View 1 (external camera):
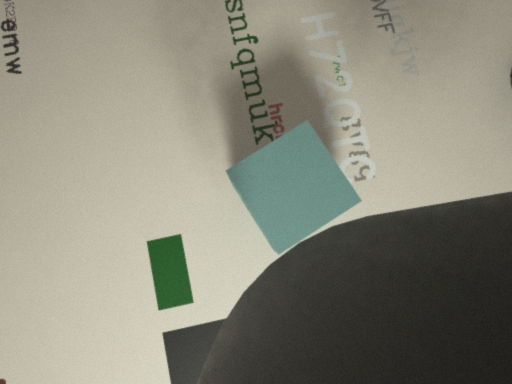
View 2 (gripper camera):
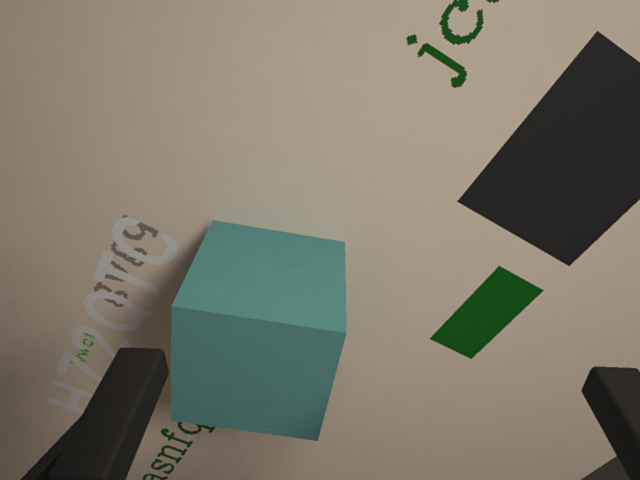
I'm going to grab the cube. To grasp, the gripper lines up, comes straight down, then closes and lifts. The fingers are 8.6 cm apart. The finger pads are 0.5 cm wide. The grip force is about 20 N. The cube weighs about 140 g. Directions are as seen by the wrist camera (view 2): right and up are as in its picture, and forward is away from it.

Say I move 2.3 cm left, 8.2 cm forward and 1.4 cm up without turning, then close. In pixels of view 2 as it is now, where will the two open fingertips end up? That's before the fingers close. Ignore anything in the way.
[178, 268] and [402, 277]

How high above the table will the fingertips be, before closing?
1.7 cm

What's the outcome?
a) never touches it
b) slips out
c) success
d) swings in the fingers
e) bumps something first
c

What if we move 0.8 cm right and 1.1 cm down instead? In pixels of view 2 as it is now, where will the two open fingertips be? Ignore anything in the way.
[205, 413] and [623, 431]

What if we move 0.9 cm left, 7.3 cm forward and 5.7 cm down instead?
[207, 467] and [444, 478]
